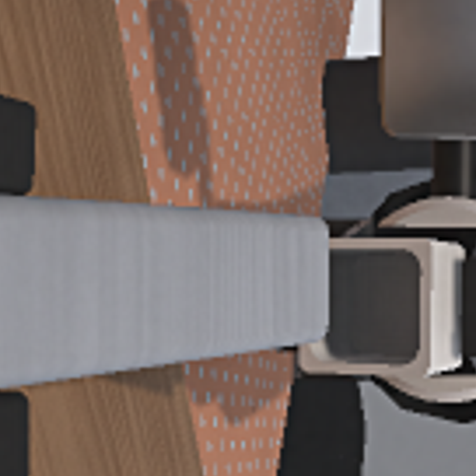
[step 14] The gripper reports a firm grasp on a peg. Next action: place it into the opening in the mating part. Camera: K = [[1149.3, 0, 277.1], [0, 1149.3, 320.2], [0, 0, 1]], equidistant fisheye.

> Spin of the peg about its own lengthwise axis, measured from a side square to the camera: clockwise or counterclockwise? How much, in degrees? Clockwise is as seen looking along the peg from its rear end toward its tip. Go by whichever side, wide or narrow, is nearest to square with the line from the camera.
clockwise, 2°
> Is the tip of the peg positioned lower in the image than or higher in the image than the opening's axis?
higher
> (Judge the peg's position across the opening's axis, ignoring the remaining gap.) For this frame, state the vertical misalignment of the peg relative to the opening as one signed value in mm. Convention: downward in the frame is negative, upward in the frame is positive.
+4.2 mm
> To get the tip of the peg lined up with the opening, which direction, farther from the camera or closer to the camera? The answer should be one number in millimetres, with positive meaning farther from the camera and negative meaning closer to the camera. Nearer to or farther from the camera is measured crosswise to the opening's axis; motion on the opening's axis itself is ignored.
-3.4
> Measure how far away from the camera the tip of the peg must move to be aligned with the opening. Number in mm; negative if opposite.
-3.4
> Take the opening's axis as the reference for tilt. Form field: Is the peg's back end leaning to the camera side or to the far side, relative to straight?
The back end leans 5° to the far side.
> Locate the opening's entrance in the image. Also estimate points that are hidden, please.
(364, 306)
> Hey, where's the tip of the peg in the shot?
(275, 278)
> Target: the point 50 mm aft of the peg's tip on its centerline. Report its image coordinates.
(50, 286)
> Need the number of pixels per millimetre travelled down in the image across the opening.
6.1
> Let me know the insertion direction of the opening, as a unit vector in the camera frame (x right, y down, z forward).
[0.38, -0.02, 0.92]
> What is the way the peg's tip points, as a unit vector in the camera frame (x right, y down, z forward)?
[0.46, -0.05, 0.88]
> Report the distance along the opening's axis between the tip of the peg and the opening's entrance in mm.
29.9 mm
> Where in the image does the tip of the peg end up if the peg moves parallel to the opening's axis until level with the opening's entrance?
(345, 280)
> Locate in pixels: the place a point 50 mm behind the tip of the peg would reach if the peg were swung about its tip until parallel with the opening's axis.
(86, 273)
